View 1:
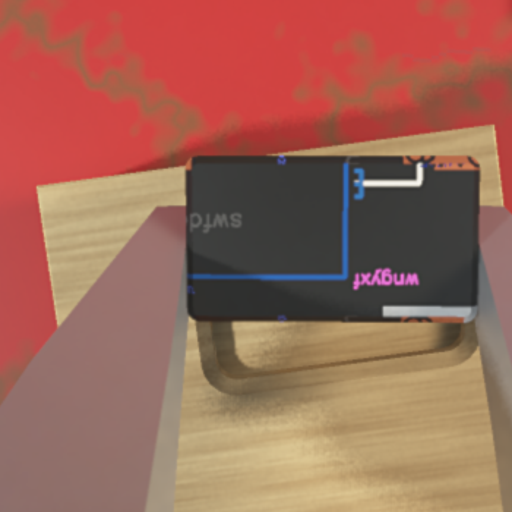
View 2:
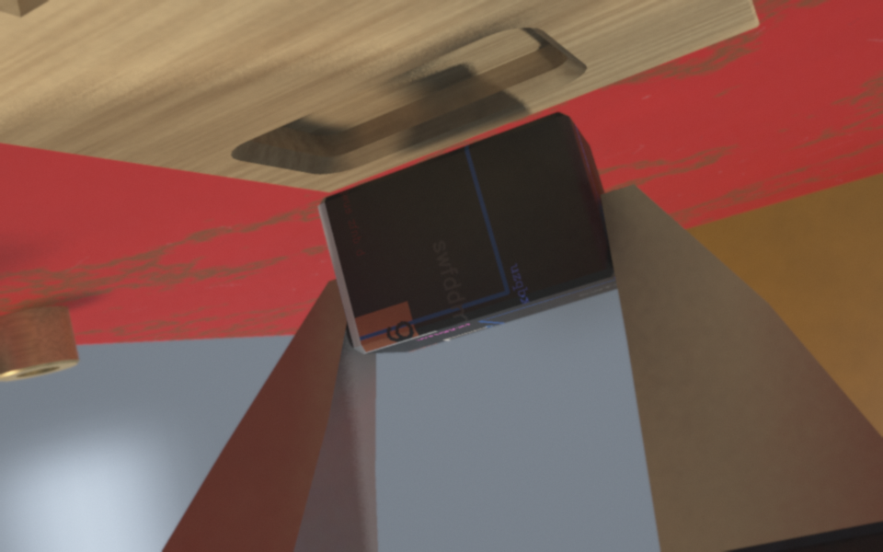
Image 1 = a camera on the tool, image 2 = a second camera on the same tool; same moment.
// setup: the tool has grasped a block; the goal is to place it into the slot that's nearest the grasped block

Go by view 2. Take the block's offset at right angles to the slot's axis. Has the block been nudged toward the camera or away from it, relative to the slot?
Away from it
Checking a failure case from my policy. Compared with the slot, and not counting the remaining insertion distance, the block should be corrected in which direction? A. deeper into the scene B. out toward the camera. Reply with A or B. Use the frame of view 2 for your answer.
B
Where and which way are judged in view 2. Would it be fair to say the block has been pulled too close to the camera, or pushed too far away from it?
pushed
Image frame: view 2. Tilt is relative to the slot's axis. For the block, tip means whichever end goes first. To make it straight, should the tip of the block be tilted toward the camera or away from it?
The tip should be tilted 3° toward the camera.
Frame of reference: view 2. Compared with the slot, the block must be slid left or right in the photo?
Left
